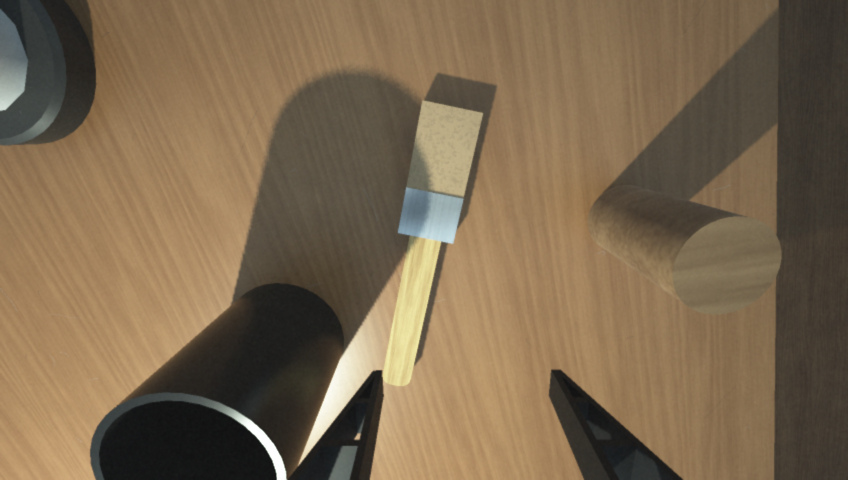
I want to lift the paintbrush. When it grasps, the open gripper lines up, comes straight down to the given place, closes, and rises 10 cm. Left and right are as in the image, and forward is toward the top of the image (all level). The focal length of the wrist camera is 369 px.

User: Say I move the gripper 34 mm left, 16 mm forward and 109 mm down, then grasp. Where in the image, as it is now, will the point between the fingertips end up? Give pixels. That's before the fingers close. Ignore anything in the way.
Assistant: [391, 237]

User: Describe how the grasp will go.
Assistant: A finger hits the paintbrush on the way in.
